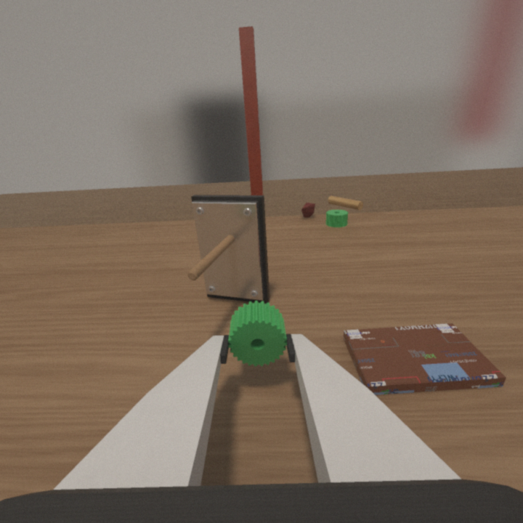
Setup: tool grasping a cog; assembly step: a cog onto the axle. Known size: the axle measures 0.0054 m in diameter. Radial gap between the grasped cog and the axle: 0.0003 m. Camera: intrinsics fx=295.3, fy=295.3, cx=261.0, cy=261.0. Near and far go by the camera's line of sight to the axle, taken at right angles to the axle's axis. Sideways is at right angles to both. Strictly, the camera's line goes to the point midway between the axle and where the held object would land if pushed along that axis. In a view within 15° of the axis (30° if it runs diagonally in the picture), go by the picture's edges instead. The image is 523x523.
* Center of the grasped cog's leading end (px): (257, 323)
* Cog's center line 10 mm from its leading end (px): (257, 337)

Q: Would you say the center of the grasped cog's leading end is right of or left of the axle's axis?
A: Right

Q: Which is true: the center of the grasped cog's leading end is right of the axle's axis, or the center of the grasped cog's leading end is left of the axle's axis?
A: Right
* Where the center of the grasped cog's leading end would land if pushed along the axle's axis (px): (259, 318)
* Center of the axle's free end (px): (191, 276)

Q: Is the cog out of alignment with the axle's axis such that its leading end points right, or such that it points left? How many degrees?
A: Left, 14°
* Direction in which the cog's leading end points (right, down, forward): [-0.02, -0.43, 0.90]

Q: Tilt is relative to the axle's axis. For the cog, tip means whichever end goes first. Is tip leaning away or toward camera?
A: away

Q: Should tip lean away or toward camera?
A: toward
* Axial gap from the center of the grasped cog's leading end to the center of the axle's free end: 4.0 mm
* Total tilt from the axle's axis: 18°
